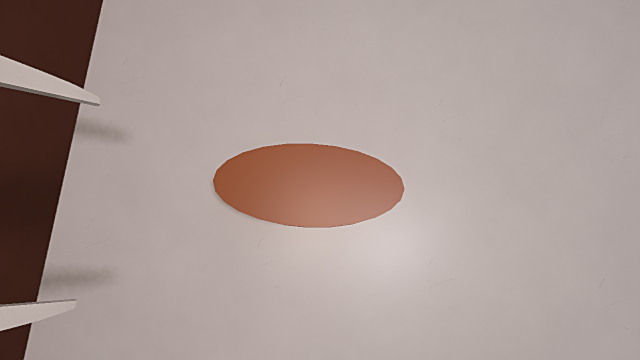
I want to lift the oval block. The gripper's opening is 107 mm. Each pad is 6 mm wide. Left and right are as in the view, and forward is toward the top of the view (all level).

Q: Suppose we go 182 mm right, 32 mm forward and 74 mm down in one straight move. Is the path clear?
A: Yes
